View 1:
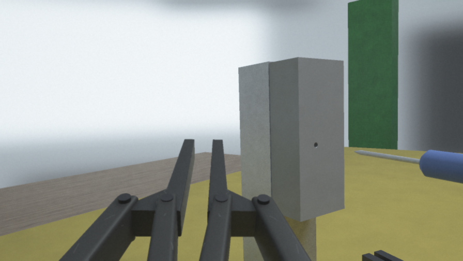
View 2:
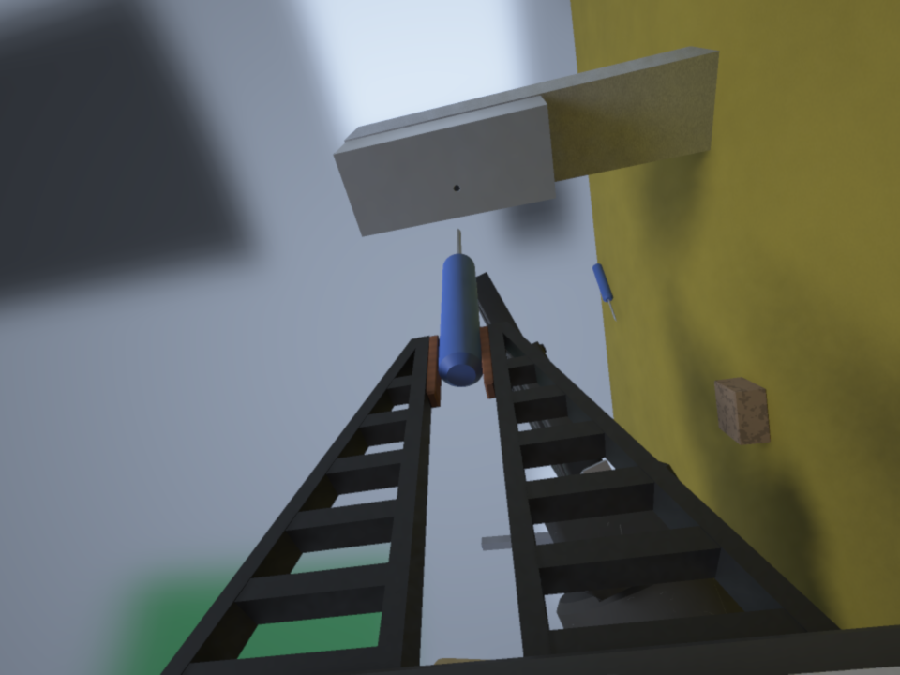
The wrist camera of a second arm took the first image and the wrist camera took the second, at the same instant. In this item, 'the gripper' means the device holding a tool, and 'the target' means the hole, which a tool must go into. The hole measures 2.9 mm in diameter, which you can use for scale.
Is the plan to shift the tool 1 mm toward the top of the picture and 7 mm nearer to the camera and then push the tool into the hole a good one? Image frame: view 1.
No. That move goes the wrong way. Tilt the tool's back end 2 degrees toward the top of the picture, pivoting on its tip. Move the tool 1 mm toward the top of the picture and 7 mm further from the camera. Then slide it straight in.
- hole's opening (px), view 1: [315, 145]
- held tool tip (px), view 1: [354, 151]
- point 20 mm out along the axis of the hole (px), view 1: [345, 148]
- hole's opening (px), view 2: [456, 188]
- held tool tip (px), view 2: [458, 228]
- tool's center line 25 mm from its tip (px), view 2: [458, 256]
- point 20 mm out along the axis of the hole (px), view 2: [455, 203]
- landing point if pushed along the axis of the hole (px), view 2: [460, 202]
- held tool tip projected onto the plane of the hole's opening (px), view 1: [307, 146]
